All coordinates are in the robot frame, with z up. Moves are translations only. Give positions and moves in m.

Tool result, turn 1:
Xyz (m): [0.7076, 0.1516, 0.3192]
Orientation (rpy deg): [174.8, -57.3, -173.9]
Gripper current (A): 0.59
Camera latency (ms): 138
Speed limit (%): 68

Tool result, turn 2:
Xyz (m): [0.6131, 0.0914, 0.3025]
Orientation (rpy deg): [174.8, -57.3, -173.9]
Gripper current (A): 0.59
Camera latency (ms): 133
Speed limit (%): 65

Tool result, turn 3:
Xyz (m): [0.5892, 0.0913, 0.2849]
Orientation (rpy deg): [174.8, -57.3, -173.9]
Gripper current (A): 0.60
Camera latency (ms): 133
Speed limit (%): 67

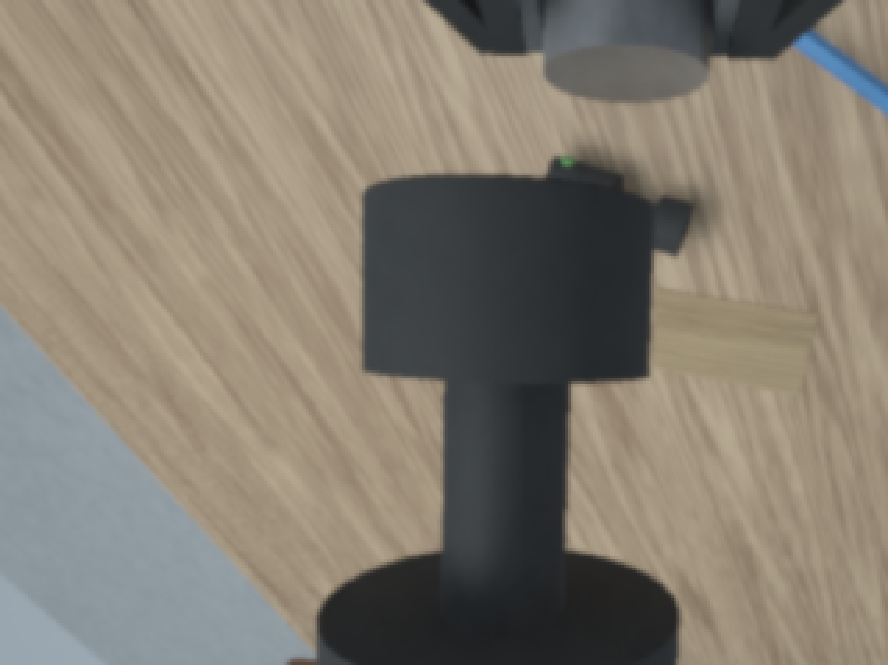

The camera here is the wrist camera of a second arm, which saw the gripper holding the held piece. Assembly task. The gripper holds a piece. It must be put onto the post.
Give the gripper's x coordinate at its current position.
0.5892
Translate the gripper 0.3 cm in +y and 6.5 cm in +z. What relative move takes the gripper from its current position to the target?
[0.0000, 0.0030, 0.0650]
